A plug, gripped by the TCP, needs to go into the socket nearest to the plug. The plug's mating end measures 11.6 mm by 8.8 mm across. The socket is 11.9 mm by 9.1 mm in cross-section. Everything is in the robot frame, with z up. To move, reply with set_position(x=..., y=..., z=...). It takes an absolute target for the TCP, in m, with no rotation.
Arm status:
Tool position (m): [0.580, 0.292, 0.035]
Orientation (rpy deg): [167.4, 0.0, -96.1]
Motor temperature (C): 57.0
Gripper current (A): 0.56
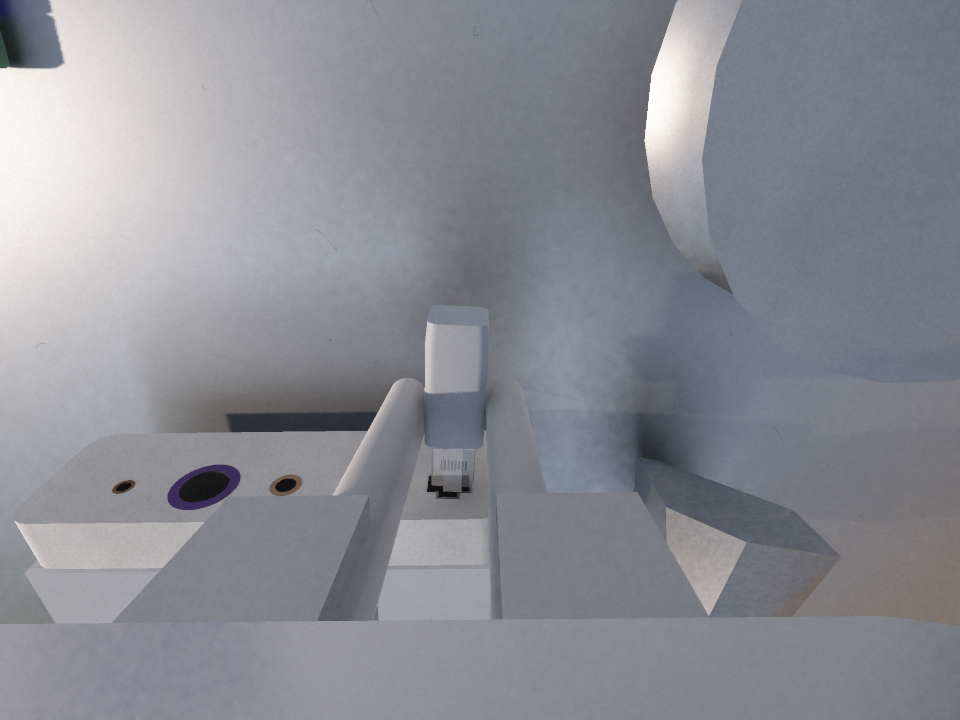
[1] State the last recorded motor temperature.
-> 57.0 C

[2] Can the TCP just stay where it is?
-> set_position(x=0.580, y=0.292, z=0.035)
